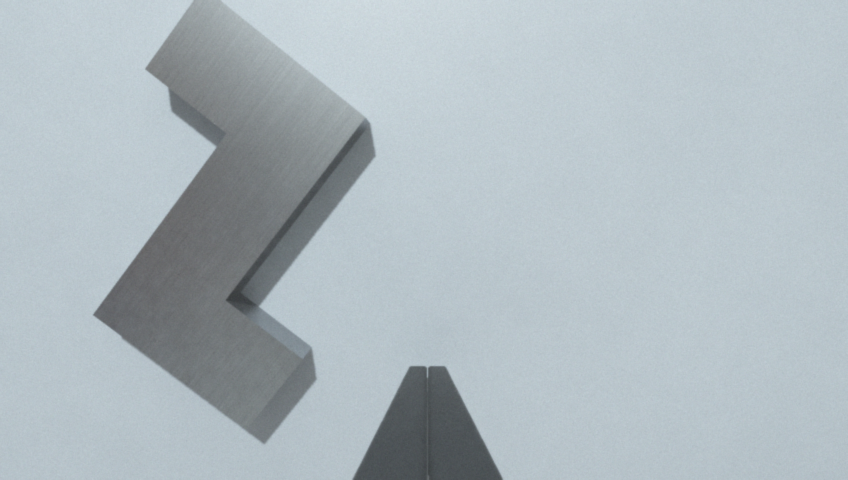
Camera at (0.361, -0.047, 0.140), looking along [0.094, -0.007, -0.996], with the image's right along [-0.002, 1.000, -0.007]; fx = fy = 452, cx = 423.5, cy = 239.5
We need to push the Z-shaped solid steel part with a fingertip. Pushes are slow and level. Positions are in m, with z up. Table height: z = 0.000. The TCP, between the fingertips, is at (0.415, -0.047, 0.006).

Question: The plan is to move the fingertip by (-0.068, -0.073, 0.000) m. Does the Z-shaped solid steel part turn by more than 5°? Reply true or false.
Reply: true

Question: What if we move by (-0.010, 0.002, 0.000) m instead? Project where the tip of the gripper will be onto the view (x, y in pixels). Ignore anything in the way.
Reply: (434, 342)
